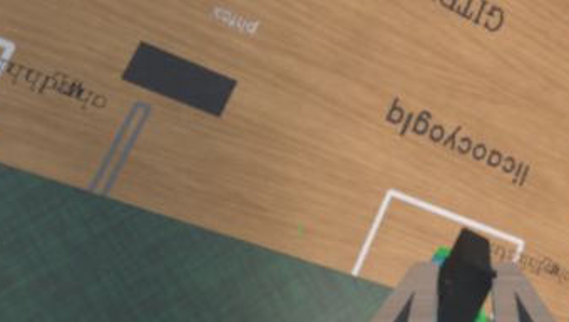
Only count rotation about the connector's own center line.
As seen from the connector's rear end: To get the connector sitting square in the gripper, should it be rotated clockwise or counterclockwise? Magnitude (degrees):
Counterclockwise, 26 degrees

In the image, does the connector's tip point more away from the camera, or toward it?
Away
